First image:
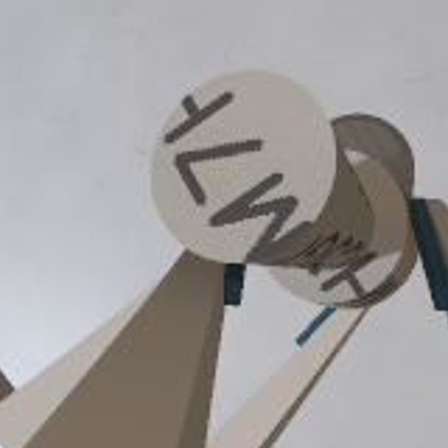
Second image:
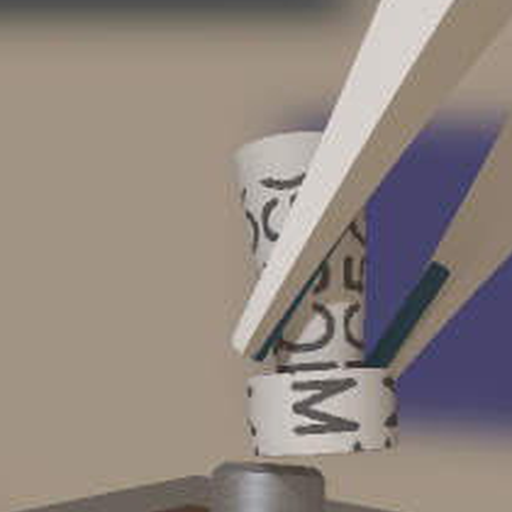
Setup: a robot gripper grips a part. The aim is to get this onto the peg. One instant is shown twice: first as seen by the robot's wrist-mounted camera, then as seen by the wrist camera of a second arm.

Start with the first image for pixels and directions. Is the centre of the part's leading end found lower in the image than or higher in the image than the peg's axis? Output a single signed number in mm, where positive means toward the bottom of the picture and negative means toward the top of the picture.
+15.2
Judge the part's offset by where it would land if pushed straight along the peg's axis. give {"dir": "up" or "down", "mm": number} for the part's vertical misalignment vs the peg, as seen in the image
{"dir": "down", "mm": 15.2}
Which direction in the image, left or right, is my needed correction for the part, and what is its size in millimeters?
Right, 1.2 mm
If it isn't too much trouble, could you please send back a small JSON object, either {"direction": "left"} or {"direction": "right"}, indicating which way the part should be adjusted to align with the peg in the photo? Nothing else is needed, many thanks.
{"direction": "right"}
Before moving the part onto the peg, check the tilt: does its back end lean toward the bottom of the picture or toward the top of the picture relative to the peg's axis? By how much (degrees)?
0 degrees
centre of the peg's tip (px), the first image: [356, 166]
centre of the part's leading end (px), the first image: [350, 238]
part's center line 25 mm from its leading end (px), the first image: [313, 213]
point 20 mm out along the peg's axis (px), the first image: [351, 138]
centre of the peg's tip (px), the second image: [269, 465]
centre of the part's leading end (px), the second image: [325, 449]
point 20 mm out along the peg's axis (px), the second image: [274, 370]
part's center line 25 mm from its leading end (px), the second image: [315, 319]
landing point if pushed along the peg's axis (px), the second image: [324, 466]
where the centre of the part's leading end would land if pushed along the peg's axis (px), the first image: [351, 241]
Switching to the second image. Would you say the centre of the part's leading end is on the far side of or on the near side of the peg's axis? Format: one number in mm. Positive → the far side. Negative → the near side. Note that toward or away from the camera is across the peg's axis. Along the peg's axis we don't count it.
-10.6
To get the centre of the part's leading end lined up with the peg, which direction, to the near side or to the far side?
far side
